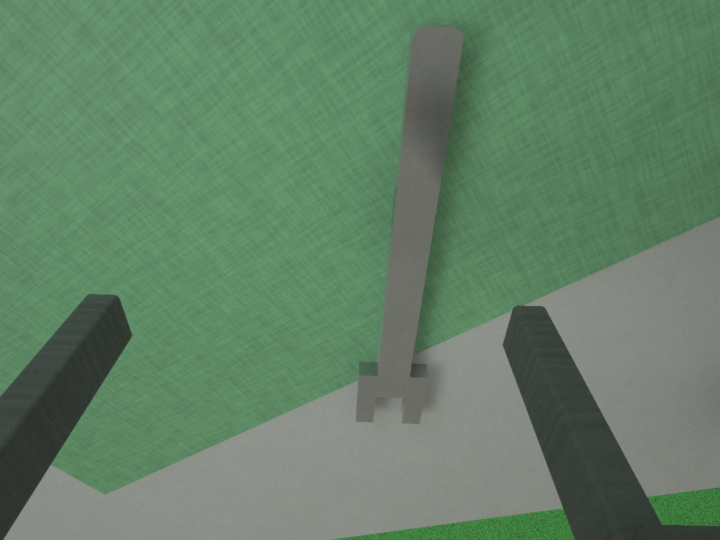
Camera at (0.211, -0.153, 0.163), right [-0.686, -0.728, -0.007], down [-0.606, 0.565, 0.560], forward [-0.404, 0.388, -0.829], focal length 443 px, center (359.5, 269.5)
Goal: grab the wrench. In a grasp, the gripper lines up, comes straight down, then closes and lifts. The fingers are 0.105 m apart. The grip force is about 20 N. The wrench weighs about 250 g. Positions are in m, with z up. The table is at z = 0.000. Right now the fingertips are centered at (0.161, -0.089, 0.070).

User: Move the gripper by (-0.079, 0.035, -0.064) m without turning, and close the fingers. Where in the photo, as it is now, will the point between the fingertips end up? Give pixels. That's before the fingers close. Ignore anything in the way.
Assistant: (395, 362)

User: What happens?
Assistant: It's held firmly, and lifts cleanly.

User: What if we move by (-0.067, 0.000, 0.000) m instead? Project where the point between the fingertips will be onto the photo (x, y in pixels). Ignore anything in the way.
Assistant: (461, 433)

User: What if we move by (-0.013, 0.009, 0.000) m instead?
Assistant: (328, 362)

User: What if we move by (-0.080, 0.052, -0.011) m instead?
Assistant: (374, 478)
